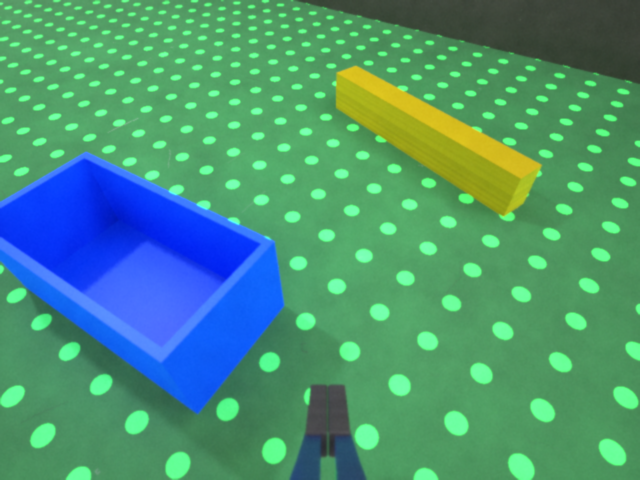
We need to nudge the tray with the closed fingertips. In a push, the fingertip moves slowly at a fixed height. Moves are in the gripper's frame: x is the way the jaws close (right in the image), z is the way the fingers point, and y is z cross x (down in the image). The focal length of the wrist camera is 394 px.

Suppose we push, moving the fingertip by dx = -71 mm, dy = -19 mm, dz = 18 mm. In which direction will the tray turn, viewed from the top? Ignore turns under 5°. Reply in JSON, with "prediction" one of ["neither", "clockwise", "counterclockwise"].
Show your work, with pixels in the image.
The push goes from (327, 394) to (152, 328).
In the image, it goes mostly left.
The center of mass is at (138, 273). Projected to the push's height, it's at (127, 255).
The push's line passes below the center of mass.
Pushing left, below the center of mass, turns it clockwise.
Answer: {"prediction": "clockwise"}

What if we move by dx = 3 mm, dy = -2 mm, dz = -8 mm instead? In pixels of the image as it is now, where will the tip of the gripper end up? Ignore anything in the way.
(337, 398)

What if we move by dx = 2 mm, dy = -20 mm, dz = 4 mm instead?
(333, 334)
